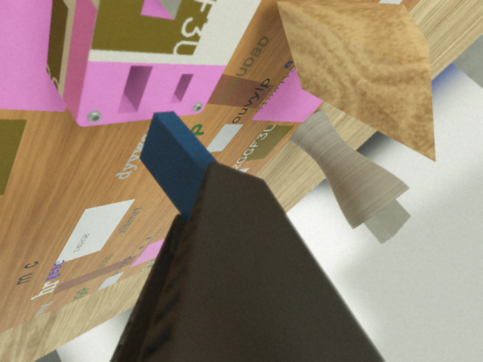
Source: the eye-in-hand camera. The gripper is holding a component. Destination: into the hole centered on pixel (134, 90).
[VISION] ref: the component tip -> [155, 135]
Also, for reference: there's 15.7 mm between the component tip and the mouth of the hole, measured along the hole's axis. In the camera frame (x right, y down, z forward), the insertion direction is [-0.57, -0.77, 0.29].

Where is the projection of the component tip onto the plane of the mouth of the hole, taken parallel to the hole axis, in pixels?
[135, 105]
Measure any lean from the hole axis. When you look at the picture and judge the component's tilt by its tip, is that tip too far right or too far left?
The tip is too far left.
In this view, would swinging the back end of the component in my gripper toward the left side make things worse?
No
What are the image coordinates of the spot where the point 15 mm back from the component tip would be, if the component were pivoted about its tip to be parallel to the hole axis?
[176, 165]
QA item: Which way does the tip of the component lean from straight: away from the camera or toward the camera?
The tip leans 4.5° away from the camera.
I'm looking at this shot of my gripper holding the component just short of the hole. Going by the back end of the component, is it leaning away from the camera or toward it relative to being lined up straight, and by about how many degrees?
Toward the camera, 4.5°
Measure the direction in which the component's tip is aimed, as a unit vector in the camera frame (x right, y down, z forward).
[-0.62, -0.70, 0.35]
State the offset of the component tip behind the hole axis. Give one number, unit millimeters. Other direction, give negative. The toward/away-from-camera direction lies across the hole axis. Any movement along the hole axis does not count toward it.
7.3
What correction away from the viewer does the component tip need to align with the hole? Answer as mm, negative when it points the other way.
-7.3
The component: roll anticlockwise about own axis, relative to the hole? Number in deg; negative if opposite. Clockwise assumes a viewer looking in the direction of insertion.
-1.2
